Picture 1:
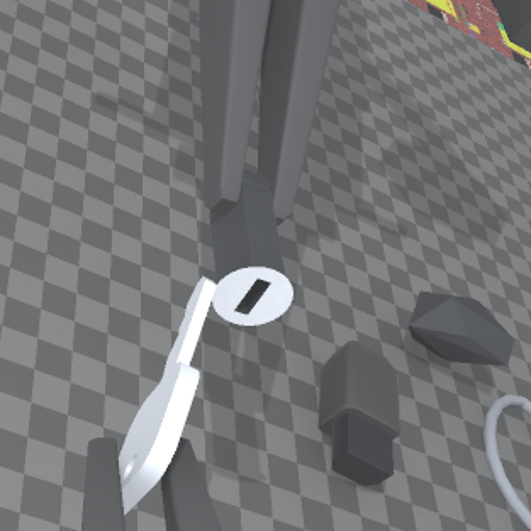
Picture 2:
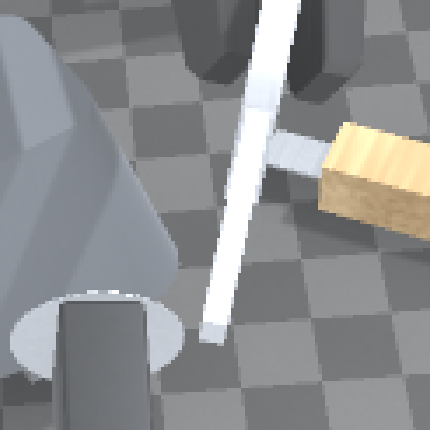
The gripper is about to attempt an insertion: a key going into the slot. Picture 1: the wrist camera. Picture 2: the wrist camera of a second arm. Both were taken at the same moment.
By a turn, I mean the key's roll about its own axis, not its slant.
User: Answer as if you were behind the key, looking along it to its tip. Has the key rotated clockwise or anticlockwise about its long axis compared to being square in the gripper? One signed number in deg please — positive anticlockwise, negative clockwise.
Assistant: -19
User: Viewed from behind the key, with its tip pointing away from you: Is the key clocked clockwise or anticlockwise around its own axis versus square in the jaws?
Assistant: Clockwise
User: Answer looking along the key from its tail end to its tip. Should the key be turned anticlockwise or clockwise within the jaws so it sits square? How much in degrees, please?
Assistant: Anticlockwise, 19°
